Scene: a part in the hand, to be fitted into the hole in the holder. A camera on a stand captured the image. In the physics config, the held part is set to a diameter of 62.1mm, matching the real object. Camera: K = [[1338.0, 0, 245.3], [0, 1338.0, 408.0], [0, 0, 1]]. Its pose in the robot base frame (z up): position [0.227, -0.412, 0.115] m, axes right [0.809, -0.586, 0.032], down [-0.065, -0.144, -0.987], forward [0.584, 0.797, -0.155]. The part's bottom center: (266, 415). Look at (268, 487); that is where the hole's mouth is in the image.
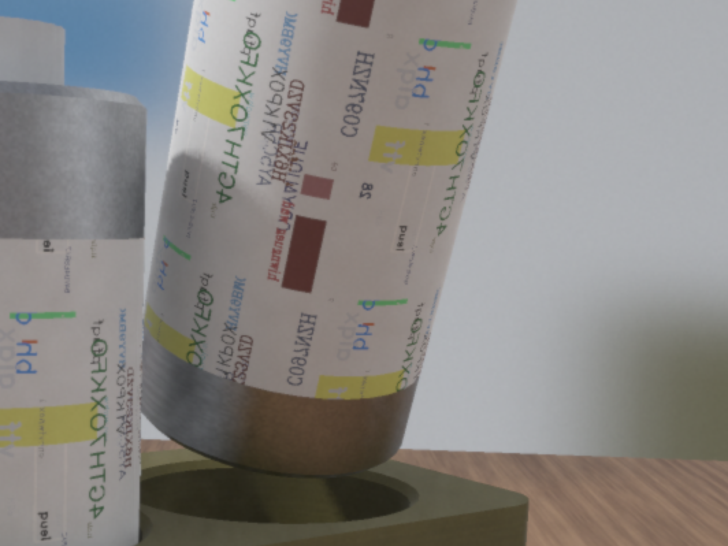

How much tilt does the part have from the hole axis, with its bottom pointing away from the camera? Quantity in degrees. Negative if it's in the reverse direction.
15
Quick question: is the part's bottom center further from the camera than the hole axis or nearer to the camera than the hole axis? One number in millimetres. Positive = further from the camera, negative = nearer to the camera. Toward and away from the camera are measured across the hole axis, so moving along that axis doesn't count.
1.7
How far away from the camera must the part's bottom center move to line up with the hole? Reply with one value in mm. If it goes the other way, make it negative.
-1.7
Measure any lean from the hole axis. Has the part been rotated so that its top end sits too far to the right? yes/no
yes
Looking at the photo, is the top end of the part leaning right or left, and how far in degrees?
Right, 9°
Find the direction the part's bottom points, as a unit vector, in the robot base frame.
[0.03, 0.30, -0.95]
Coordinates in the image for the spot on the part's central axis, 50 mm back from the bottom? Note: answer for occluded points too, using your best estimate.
(311, 203)
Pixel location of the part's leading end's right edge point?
(392, 438)
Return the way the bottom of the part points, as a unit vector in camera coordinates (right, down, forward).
[-0.18, 0.89, 0.41]
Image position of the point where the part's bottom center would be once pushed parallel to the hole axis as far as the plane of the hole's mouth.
(264, 485)
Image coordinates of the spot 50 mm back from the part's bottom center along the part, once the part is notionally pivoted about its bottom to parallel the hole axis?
(274, 191)
